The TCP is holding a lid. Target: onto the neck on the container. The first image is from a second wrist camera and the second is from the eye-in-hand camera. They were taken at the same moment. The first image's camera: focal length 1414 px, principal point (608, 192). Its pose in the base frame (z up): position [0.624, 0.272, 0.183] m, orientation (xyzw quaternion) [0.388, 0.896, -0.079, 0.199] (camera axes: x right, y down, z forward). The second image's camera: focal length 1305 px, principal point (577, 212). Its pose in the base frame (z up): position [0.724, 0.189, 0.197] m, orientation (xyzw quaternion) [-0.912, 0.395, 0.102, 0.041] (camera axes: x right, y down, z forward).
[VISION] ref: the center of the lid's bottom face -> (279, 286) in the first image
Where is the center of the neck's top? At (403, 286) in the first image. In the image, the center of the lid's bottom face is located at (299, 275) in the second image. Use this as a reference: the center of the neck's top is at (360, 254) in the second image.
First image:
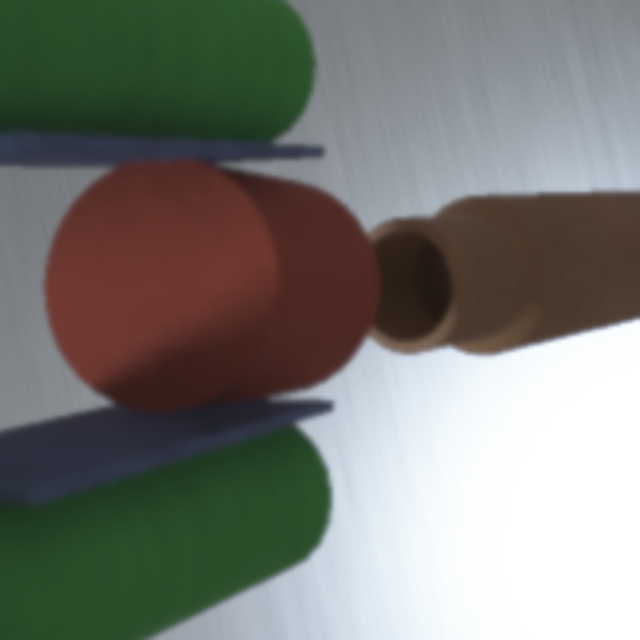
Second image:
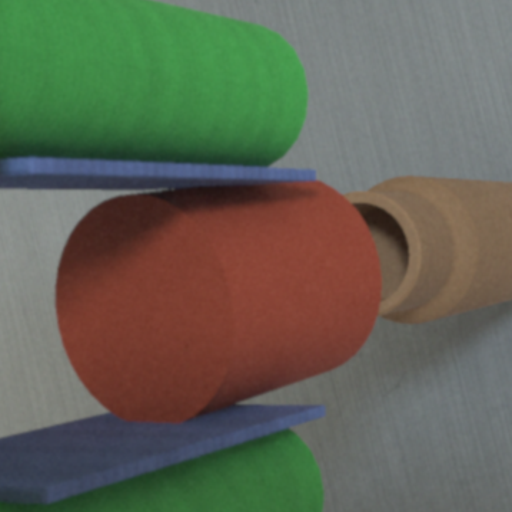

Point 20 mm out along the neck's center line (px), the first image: (274, 303)
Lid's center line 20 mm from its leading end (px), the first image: (160, 283)
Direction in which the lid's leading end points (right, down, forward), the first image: [0.21, 0.08, 0.98]
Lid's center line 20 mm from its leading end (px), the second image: (143, 310)
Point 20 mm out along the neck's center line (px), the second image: (276, 262)
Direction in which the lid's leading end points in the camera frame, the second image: [0.43, -0.10, 0.90]
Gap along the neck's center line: 17.7 mm
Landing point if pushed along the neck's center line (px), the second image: (370, 266)
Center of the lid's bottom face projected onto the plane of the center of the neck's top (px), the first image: (393, 273)

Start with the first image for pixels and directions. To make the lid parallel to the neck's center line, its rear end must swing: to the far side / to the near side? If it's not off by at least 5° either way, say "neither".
Far side

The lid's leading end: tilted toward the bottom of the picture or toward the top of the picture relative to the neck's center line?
Down

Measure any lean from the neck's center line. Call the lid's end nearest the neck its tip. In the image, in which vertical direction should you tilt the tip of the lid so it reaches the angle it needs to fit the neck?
Up

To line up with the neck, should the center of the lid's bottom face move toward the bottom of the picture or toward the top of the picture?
Down

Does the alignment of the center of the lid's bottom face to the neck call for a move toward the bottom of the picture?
Yes

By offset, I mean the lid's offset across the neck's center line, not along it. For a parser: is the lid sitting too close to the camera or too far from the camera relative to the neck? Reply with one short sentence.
It is too far from the camera.

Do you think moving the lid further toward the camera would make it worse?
No
